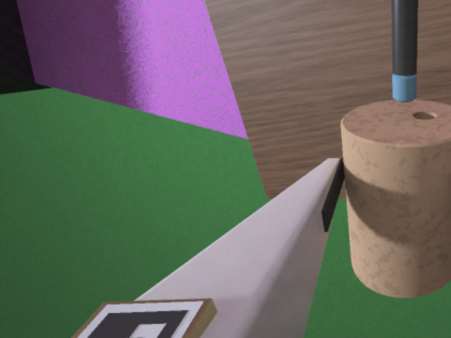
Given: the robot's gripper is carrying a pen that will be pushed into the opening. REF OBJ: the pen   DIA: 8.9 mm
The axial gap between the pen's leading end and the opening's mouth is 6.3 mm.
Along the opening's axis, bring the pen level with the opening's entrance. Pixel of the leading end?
[404, 114]
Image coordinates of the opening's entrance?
[424, 115]
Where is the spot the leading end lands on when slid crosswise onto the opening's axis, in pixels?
[425, 99]
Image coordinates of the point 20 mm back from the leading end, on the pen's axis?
[404, 45]
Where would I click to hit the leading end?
[404, 99]
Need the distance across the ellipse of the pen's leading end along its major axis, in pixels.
18
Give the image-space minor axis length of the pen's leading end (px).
6
